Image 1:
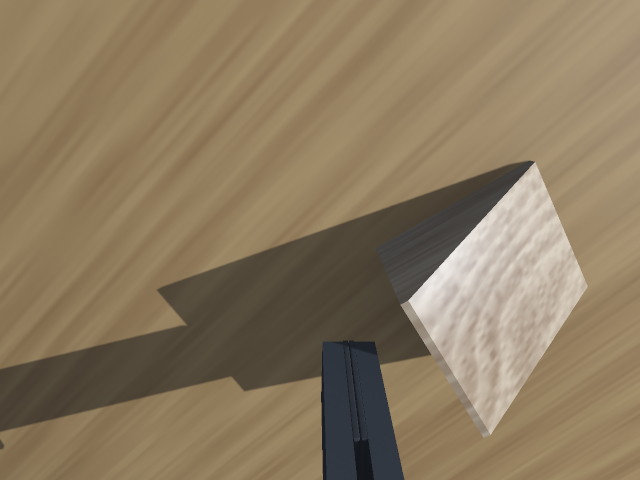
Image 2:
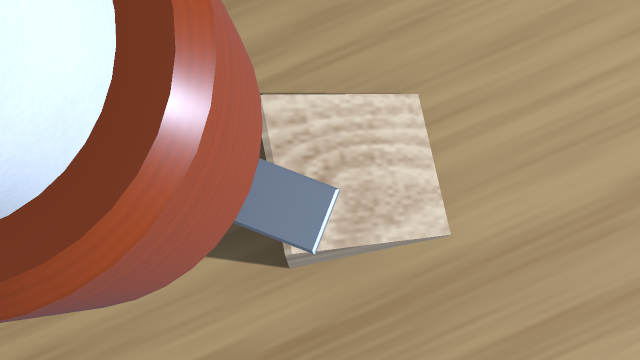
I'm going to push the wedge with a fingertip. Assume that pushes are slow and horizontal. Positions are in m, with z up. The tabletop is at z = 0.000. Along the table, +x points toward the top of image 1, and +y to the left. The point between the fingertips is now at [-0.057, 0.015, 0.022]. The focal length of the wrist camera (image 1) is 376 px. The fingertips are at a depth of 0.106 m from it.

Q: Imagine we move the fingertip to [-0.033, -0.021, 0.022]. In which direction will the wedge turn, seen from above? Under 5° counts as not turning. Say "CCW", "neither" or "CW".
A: CW
